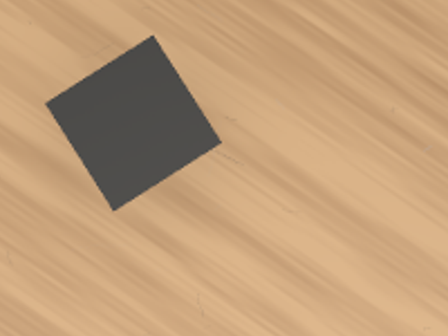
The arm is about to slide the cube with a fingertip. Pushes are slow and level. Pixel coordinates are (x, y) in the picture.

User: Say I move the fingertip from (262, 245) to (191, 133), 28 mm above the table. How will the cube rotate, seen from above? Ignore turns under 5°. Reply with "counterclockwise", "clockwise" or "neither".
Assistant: counterclockwise
